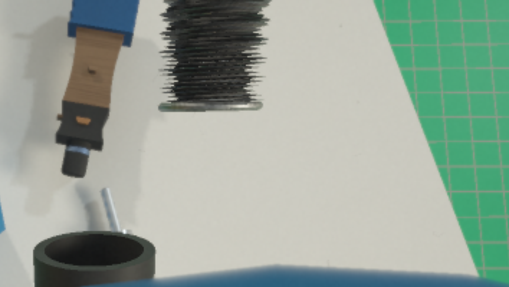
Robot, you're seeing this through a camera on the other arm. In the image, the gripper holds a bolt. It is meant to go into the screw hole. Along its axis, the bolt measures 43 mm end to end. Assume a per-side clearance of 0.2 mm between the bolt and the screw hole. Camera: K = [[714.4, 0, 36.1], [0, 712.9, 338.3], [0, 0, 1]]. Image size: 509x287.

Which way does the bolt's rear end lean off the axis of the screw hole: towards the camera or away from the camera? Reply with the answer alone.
Away
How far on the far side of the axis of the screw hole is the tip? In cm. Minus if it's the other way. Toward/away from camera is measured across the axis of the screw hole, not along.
0.26
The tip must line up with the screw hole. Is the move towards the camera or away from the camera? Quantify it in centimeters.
0.26 cm towards
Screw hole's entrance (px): (93, 249)
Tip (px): (209, 110)
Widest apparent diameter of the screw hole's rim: 99 px
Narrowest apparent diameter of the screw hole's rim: 32 px
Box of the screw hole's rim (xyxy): [44, 234, 144, 266]
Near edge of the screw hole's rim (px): (89, 266)
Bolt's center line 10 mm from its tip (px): (213, 39)
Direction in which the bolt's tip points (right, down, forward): [0.02, 0.95, 0.31]
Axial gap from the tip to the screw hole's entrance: 2.13 cm
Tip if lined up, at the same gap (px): (93, 115)
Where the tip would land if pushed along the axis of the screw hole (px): (200, 245)
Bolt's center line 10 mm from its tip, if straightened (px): (214, 39)
